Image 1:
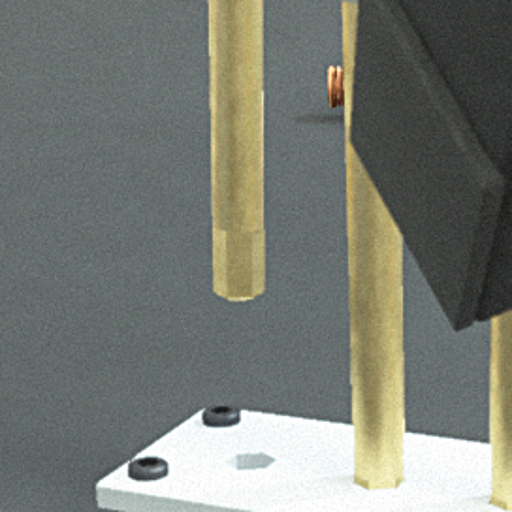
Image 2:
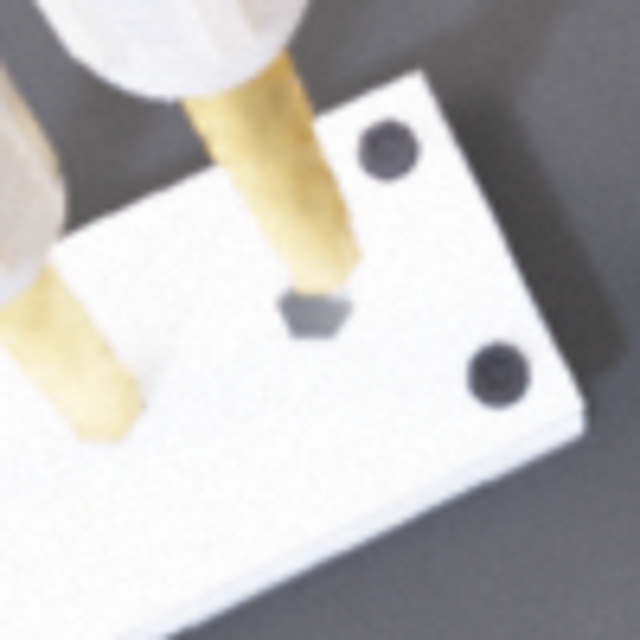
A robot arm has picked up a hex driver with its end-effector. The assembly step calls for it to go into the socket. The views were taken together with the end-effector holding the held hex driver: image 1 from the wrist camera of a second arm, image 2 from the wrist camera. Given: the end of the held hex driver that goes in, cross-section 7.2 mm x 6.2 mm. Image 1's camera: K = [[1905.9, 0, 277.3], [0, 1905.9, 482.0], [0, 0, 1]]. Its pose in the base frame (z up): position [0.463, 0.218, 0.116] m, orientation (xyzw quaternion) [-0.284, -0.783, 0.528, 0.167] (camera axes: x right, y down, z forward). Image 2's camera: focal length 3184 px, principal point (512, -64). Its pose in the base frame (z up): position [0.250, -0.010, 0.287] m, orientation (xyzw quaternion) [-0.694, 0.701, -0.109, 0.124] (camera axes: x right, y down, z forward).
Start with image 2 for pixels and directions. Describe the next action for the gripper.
Move the hex driver 2.7 mm left and 1.3 mm toward the top of the picture. Then slide it straight in.
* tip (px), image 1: (239, 294)
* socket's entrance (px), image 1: (251, 461)
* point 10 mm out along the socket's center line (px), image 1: (247, 396)
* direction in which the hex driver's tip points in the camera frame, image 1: [0.00, 0.92, 0.39]
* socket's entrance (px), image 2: (315, 304)
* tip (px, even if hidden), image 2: (323, 254)
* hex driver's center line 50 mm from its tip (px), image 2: (244, 97)
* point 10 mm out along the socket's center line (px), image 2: (305, 278)
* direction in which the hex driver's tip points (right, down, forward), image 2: [0.05, 0.30, 0.95]
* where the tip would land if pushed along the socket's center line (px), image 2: (345, 317)
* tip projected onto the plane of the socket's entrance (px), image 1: (246, 454)
